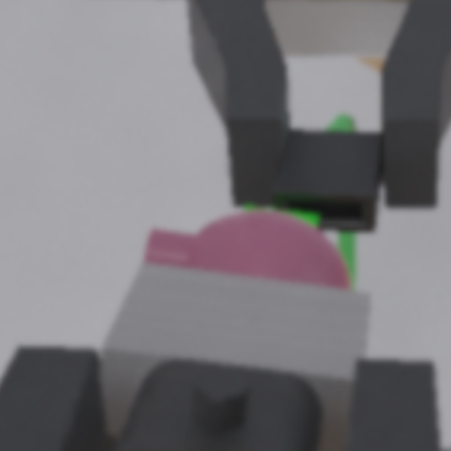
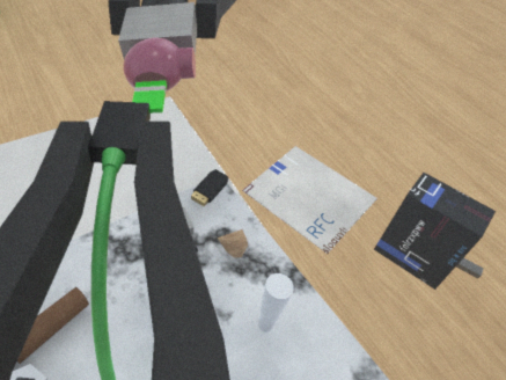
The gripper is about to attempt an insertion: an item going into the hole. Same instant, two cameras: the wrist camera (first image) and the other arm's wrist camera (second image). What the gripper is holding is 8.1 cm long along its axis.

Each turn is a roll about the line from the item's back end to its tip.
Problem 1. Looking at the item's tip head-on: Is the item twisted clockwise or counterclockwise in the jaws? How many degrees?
6.5° counterclockwise
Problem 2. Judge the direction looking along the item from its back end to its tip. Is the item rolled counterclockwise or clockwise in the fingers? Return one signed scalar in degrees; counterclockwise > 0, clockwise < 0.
-6.5
